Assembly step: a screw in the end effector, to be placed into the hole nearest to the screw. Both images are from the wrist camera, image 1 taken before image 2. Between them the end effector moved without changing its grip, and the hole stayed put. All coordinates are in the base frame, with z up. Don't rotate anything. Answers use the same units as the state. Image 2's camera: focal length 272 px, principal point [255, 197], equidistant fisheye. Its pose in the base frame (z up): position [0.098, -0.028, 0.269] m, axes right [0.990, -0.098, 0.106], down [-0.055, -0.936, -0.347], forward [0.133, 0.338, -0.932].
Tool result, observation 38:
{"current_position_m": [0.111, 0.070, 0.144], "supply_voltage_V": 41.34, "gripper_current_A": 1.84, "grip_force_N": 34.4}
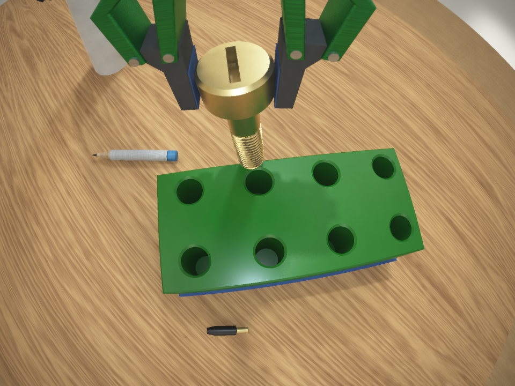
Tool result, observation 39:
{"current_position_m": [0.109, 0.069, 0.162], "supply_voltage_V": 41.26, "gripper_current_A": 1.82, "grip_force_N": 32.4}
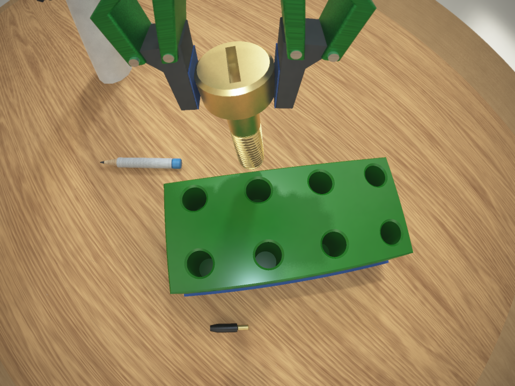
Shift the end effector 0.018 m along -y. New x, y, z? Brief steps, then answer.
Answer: Now at [0.109, 0.069, 0.162]
Move by [0.000, -0.018, 0.000]
x: 0.109 + 0.000 = 0.109
y: 0.069 - 0.018 = 0.051
z: 0.162 + 0.000 = 0.162
Answer: [0.109, 0.051, 0.162]
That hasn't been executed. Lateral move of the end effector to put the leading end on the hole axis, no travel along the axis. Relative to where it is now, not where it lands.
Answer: [0.004, -0.016, 0.000]
